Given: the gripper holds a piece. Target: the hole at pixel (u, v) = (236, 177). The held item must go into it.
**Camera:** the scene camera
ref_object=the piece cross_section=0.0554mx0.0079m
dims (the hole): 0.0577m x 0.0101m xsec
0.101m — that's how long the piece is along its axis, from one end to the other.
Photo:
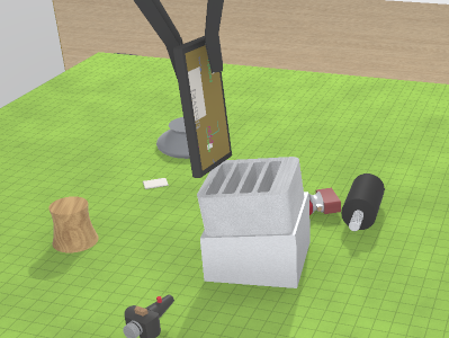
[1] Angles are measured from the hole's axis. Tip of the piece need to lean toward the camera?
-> No
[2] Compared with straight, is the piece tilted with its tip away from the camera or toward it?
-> It's tilted with its tip toward the camera.
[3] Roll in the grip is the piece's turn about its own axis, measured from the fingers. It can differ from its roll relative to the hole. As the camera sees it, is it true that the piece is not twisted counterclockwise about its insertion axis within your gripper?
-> Yes
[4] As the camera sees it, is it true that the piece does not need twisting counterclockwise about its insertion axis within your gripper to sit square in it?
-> No
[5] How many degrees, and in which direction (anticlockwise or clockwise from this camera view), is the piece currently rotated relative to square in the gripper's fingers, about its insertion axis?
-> 26°, clockwise
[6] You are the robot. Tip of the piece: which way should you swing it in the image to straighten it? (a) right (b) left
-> a
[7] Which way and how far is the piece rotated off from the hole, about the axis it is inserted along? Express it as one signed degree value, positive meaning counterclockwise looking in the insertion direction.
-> -13°
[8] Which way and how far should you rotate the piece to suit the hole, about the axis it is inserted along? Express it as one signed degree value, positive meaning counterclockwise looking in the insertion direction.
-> +13°
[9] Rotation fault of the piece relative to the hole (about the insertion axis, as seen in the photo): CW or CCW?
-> CW
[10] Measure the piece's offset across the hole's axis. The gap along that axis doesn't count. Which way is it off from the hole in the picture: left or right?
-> Left
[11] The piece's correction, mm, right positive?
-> 16.6 mm
